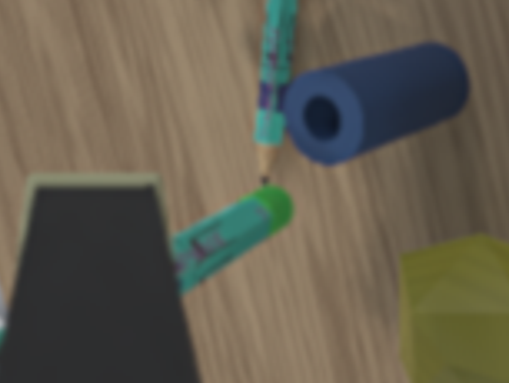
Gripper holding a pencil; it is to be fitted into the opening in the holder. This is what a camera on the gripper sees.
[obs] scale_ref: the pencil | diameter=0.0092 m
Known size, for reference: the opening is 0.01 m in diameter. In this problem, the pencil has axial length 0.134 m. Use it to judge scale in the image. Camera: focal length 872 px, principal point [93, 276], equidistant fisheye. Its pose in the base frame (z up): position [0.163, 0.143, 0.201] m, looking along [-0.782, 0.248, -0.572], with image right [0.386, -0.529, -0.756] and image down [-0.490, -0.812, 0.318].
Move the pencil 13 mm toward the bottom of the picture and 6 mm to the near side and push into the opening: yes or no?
No. That move goes the wrong way. Swing the pencil's rear end 19° to the far side, pivoting on its leading end. Move the pencil 13 mm toward the top of the picture and 6 mm to the near side. Then guide it straight in.

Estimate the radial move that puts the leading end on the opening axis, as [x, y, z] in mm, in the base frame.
[10.2, 10.5, 0.0]

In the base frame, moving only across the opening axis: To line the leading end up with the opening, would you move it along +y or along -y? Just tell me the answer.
+y

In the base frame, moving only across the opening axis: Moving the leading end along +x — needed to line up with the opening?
Yes

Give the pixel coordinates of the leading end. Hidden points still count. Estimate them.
[274, 206]

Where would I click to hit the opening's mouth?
[321, 118]

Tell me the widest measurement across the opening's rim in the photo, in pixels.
48

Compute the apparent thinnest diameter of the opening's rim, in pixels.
37

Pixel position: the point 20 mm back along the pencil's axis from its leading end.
[236, 229]

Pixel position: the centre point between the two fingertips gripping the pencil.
[95, 264]

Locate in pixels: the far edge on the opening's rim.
[304, 125]

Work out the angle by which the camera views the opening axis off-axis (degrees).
37

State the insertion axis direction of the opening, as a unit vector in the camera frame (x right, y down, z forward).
[0.76, -0.32, 0.57]

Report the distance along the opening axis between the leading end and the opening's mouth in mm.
17 mm

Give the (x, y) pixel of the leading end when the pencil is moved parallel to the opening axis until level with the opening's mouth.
[324, 185]

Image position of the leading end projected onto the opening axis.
[270, 135]
